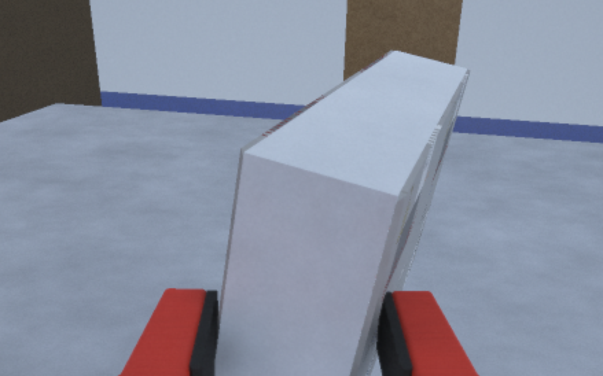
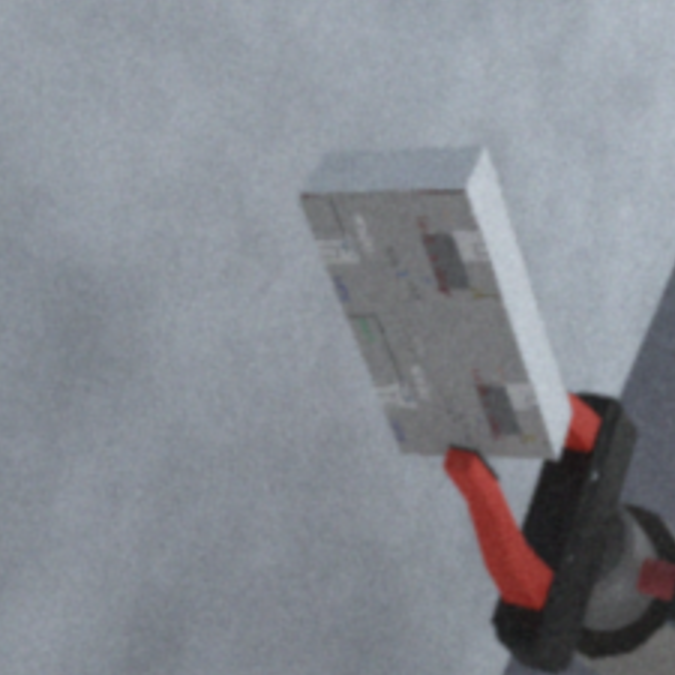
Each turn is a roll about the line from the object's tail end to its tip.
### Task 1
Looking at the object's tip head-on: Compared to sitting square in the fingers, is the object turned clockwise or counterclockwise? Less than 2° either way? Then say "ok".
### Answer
Counterclockwise

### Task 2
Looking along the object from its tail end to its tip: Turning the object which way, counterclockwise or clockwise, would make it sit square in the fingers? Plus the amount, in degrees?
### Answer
Counterclockwise, 10°

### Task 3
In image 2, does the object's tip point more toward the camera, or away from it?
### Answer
Toward
